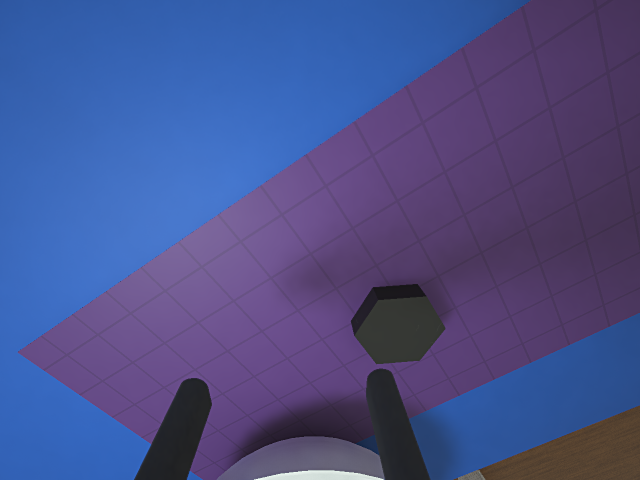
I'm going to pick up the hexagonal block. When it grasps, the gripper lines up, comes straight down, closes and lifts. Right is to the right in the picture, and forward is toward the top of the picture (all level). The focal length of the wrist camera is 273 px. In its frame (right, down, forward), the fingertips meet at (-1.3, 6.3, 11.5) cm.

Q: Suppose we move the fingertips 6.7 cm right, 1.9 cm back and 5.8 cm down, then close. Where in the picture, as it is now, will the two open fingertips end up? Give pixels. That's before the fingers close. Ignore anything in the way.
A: (347, 330) and (445, 325)

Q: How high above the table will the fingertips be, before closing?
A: 0.8 cm

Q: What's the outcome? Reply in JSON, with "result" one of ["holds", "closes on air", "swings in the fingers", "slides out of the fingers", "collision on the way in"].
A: {"result": "holds"}
